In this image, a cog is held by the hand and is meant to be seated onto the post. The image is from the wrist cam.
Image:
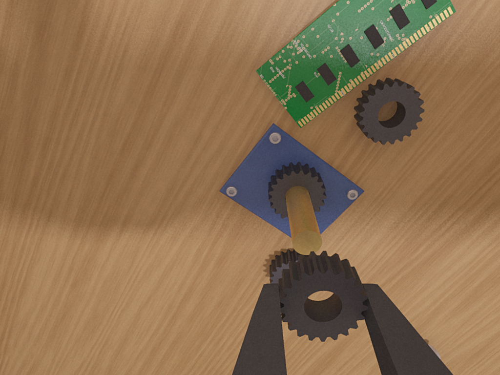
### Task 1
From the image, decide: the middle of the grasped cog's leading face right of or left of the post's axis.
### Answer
right

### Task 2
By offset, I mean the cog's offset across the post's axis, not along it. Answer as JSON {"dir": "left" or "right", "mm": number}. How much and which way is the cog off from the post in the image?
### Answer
{"dir": "right", "mm": 0.7}

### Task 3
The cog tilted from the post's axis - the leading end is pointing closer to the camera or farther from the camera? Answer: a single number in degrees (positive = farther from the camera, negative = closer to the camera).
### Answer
7

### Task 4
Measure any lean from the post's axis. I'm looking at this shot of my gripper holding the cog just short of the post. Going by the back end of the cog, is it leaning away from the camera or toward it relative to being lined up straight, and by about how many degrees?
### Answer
Toward the camera, 7°

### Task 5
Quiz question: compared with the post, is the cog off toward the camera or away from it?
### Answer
Away from it

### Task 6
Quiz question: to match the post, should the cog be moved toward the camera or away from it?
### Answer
Toward it

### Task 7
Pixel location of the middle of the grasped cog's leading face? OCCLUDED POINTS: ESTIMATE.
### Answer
x=318, y=286

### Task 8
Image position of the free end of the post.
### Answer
x=307, y=243

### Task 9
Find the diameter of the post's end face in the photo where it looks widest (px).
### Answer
30

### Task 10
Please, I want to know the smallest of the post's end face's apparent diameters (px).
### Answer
24

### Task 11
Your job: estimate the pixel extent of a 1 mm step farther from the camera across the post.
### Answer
1.8

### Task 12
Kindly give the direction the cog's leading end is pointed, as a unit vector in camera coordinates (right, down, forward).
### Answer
[0.04, -0.35, 0.94]

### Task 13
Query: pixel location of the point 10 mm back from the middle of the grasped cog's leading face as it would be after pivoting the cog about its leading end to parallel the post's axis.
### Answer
x=322, y=304
